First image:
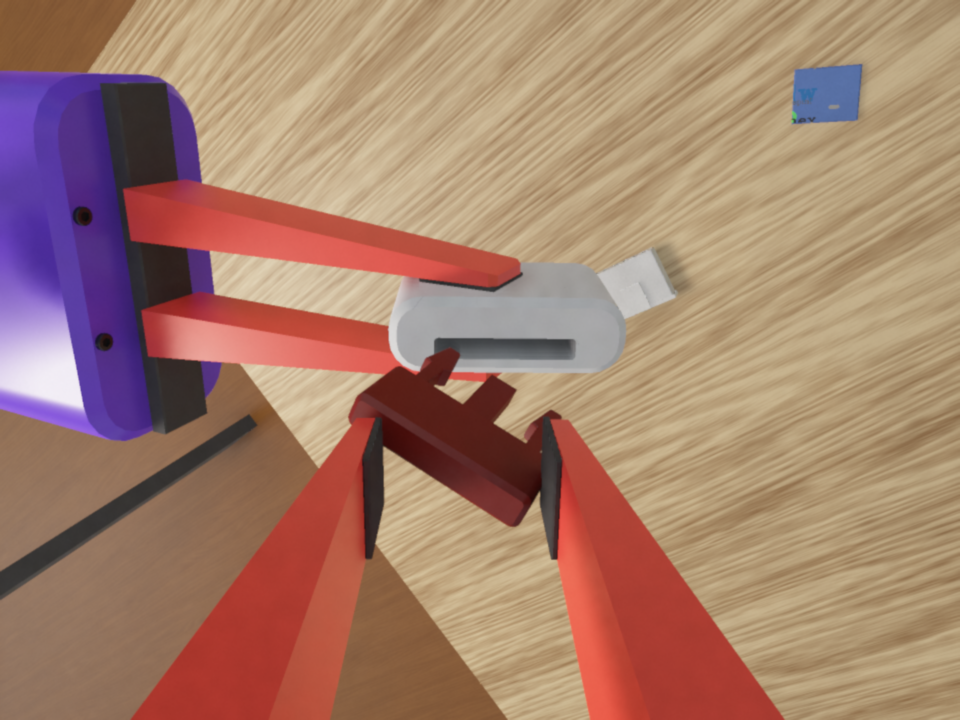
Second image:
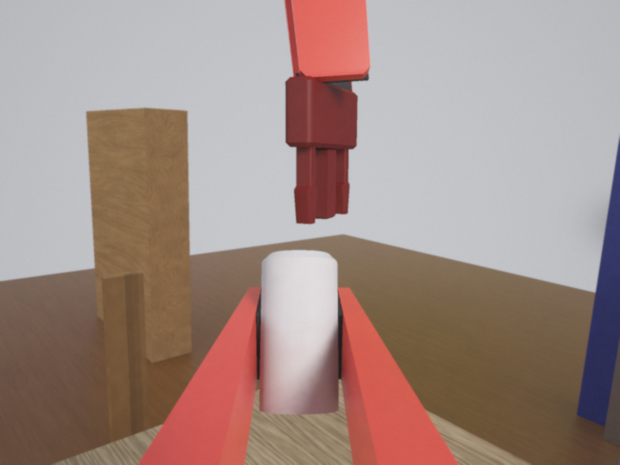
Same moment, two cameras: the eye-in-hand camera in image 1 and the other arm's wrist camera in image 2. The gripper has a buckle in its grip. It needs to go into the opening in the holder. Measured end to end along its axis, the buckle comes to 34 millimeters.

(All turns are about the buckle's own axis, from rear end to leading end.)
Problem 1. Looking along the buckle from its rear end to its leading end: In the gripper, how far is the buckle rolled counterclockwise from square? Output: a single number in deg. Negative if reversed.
-25
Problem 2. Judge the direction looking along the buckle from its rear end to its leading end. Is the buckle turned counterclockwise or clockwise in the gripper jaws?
clockwise
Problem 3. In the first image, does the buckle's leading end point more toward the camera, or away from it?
away
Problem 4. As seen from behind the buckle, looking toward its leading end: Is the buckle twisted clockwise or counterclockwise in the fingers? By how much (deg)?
25° clockwise
